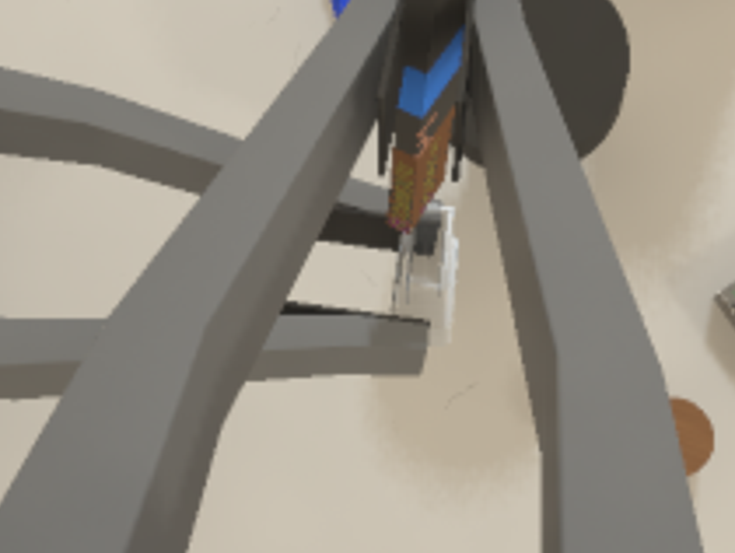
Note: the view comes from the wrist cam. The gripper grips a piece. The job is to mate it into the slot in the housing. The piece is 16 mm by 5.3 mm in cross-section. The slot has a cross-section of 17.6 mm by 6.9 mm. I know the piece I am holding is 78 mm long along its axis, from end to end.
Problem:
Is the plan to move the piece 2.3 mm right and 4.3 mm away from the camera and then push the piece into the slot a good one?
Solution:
Not yet. That move goes the wrong way. Swing the piece's tail end 4° left, pivoting on its tip. Roll it 23° counterclockwise, as seen from its tail end. Shift the piece 2.3 mm right and 4.3 mm towards the camera. Then push it straight in.
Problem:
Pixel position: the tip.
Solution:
x=415, y=202
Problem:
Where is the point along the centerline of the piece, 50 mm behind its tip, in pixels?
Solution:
x=434, y=44
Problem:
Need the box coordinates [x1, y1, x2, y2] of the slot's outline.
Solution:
[406, 209, 445, 281]
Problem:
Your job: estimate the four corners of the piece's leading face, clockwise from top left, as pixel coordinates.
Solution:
x=422, y=171, x=444, y=181, x=408, y=235, x=386, y=224
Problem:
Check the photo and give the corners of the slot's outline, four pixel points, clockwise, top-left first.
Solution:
x=414, y=209, x=445, y=212, x=438, y=281, x=406, y=278
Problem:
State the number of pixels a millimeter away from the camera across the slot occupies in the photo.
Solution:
3.9
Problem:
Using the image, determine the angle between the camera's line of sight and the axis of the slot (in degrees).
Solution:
31°
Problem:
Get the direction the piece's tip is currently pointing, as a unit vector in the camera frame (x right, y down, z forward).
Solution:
[-0.07, 0.58, 0.81]
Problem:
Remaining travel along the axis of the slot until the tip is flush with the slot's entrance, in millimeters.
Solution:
10.0 mm
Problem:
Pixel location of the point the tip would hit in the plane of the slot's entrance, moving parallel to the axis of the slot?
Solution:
x=415, y=228
